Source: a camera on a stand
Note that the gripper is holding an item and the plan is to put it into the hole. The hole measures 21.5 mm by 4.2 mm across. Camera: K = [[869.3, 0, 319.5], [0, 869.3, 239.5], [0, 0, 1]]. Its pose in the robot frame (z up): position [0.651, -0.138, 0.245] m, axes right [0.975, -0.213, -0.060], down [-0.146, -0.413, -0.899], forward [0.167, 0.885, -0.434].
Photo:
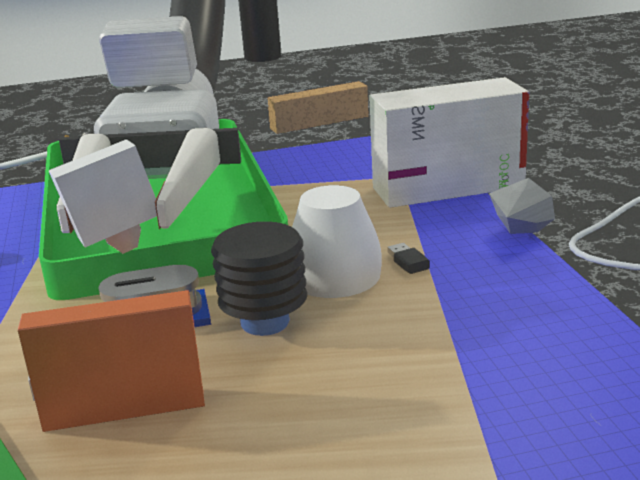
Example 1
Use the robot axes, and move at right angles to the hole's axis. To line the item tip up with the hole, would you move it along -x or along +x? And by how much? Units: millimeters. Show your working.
Move right ≈ -0.1 mm, along [1.00, 0.05, 0.00]
Move to the far side ≈ -0.1 mm, along [-0.05, 1.00, 0.00]
x: -0.1 × 1.0 + -0.1 × -0.05 = -0.1 mm
Final answer: 0.1 mm -x
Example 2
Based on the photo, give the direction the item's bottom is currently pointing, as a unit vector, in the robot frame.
[0.21, -0.09, -0.97]
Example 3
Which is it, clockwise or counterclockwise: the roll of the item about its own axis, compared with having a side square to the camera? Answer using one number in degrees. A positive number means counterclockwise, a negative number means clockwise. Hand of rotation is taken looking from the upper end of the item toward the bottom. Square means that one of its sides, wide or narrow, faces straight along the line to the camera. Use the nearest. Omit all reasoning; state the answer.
+6
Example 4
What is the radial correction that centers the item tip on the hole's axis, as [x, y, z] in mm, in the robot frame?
[-0.1, -0.1, 0.0]
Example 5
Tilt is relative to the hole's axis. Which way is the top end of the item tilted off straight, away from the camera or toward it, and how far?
Away from the camera, 6 degrees
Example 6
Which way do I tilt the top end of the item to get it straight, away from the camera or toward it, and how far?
Toward the camera, 6 degrees
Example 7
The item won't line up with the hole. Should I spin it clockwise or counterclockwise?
Spin it 14° clockwise.
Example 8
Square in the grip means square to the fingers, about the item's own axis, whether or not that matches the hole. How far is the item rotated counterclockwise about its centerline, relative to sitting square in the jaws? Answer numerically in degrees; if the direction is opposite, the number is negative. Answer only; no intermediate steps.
+27
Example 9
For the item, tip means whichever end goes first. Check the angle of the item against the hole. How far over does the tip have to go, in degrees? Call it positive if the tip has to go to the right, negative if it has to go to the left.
-12°
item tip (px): (130, 250)
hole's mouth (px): (135, 281)
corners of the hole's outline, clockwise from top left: (116, 282), (153, 277), (154, 280), (116, 286)
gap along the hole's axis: 20.3 mm
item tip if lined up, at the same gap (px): (129, 250)
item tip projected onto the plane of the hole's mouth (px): (135, 281)
